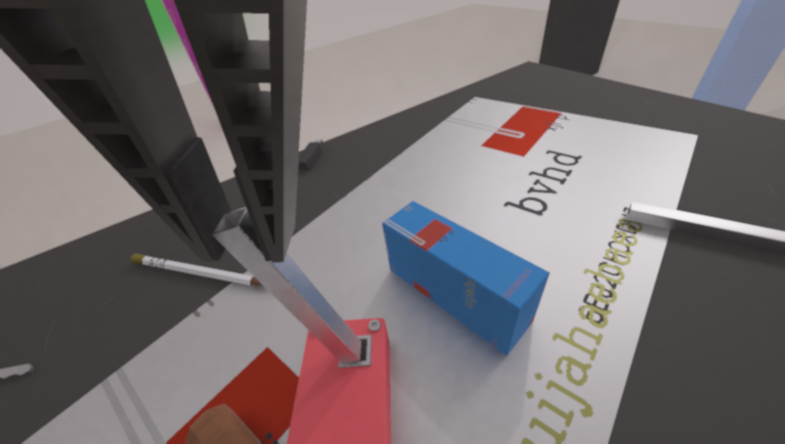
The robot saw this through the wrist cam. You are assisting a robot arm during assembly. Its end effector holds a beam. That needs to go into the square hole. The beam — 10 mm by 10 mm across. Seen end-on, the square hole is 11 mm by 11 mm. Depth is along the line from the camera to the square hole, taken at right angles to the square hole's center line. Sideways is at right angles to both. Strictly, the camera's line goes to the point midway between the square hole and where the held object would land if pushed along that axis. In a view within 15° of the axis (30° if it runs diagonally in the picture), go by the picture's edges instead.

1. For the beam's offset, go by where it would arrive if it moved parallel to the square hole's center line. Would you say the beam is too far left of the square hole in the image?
Yes

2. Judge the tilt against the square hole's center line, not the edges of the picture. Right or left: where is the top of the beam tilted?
left

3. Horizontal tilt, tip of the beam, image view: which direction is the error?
Right

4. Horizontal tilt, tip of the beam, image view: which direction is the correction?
Left

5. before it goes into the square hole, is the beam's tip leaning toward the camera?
yes

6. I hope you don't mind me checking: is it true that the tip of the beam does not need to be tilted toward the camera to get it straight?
Yes

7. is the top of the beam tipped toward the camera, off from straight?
no
